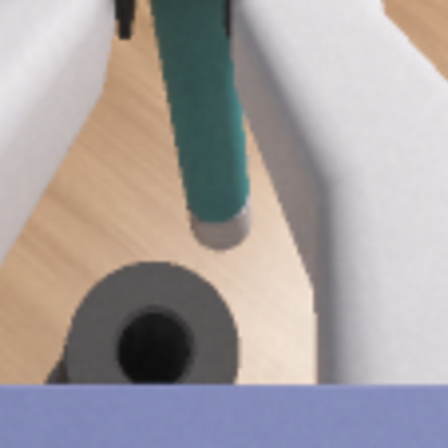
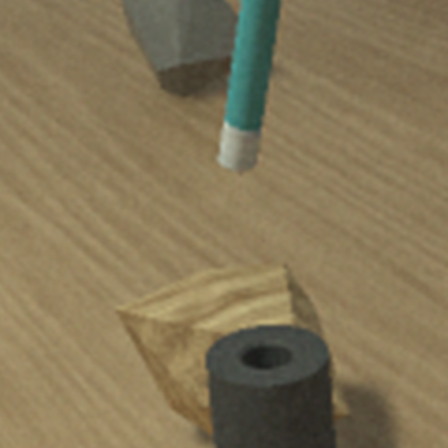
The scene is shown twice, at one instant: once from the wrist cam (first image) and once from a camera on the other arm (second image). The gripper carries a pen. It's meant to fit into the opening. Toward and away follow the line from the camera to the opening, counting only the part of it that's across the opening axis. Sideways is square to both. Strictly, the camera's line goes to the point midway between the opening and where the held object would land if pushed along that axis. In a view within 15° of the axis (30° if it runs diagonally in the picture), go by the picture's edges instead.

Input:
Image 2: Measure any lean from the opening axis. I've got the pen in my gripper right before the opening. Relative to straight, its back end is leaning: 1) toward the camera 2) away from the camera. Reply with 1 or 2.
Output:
1
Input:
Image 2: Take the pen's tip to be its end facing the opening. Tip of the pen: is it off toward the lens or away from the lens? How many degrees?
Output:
Away from the lens, 5.7°
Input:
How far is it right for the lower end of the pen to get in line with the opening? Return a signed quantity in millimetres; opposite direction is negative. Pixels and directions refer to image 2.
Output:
2.7
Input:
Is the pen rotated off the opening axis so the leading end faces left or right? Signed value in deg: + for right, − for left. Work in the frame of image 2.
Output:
-12.0
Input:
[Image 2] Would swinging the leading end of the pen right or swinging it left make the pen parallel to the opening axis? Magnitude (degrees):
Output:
12.0° right
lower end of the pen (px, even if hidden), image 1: [221, 223]
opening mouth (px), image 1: [154, 349]
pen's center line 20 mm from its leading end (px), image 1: [211, 149]
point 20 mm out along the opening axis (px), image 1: [175, 299]
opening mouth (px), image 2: [267, 354]
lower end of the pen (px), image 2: [237, 165]
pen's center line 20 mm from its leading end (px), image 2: [251, 72]
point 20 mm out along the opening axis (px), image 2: [259, 264]
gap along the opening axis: 41.4 mm
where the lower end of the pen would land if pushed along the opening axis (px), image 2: [254, 355]
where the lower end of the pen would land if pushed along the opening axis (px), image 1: [170, 338]
